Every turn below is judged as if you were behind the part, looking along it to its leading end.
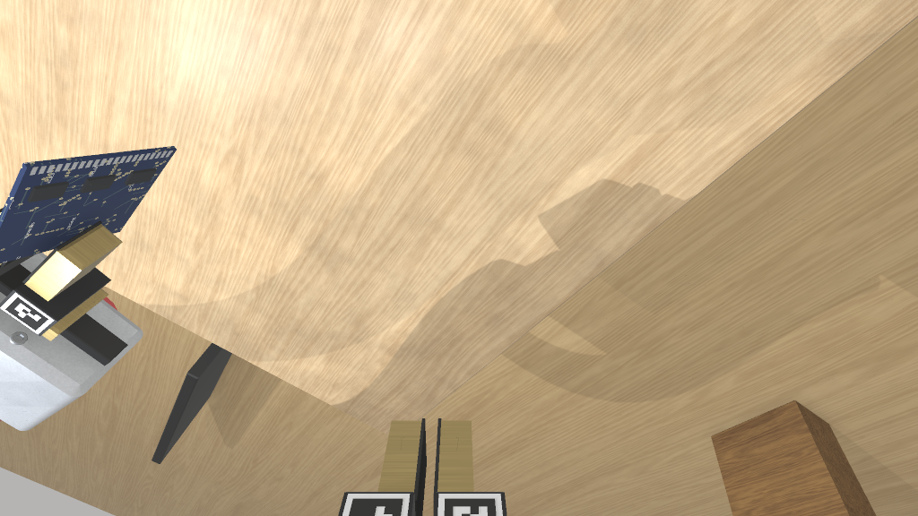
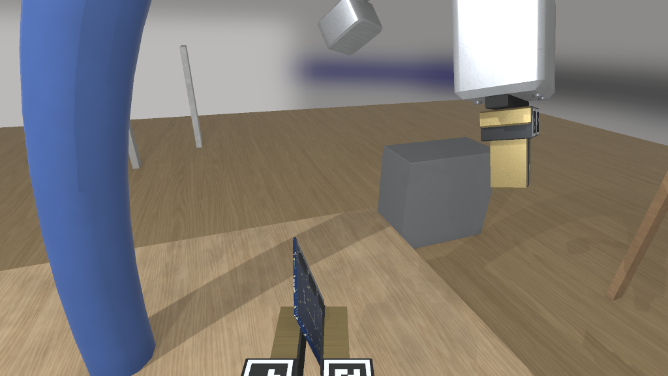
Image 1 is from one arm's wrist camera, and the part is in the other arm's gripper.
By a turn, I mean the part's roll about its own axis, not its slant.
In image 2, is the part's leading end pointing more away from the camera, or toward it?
Away
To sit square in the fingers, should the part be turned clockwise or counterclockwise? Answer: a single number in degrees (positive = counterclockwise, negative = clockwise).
-18
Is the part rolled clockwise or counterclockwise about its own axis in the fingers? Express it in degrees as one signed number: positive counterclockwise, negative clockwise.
18
